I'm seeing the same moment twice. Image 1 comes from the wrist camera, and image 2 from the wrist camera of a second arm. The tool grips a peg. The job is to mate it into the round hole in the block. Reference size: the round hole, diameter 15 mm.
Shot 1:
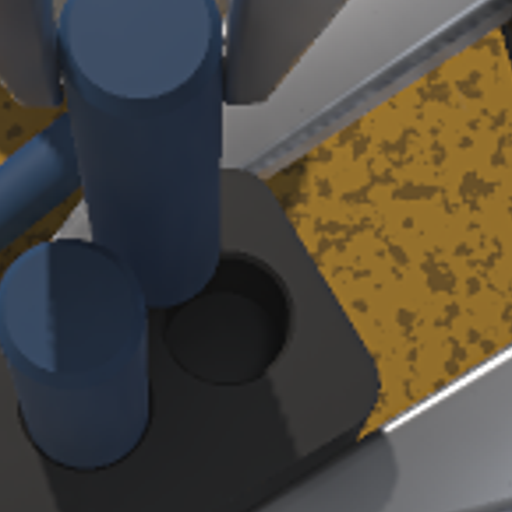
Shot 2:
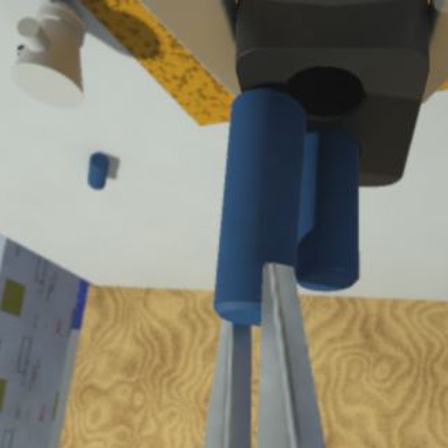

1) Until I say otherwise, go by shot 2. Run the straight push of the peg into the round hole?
Not yet. Swing the peg's back end 4 deg right, pivoting on its tip. Move the peg 10.7 mm right and 3.8 mm closer to the camera. Then push it straight in.
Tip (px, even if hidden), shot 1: (157, 250)
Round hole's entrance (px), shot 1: (227, 318)
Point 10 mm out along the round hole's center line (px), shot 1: (231, 286)
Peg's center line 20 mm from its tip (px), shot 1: (150, 162)
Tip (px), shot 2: (269, 108)
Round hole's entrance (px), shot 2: (324, 95)
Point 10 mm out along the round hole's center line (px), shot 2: (324, 144)
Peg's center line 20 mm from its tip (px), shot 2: (261, 205)
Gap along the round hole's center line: 0.5 mm
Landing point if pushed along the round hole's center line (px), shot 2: (269, 105)
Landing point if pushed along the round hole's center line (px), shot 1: (157, 252)

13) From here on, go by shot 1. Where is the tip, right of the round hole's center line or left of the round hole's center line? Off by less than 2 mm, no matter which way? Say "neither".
Left
